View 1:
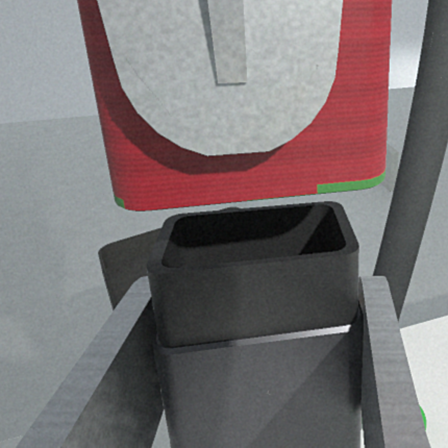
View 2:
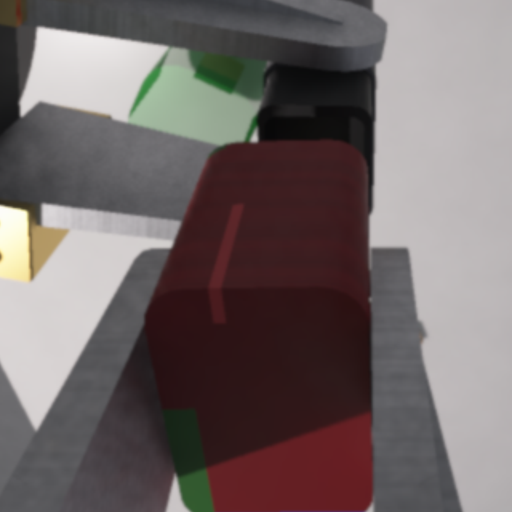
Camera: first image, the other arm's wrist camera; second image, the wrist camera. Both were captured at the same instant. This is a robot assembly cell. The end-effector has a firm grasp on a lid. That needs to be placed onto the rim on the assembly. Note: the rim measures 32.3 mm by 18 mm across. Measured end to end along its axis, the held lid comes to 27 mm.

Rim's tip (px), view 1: (256, 232)
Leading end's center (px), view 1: (255, 168)
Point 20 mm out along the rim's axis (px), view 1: (248, 117)
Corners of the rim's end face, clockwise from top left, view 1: (166, 214), (340, 199), (363, 252), (142, 275)
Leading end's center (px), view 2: (292, 247)
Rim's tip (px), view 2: (315, 192)
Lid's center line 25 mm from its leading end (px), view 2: (269, 403)
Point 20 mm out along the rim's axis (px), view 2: (305, 281)
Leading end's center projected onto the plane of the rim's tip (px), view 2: (300, 195)
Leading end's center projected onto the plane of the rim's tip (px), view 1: (260, 239)

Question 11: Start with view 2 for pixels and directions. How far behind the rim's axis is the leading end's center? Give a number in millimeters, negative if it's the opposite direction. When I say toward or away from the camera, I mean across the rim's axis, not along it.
+0.9

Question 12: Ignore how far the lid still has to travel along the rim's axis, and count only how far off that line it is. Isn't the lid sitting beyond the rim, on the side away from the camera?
Yes

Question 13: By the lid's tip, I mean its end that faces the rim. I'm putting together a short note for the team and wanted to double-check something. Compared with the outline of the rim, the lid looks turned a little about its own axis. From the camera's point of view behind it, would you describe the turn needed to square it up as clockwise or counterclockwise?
Clockwise

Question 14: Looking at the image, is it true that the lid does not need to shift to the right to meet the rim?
No

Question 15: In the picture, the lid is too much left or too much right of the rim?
Too much left

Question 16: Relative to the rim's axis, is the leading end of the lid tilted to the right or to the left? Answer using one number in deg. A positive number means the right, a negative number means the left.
0

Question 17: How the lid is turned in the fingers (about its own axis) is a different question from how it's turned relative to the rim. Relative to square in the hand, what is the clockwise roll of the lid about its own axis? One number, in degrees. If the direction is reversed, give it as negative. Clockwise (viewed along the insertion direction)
-1

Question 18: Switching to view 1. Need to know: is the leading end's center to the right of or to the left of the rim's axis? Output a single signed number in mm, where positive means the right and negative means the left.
+0.6
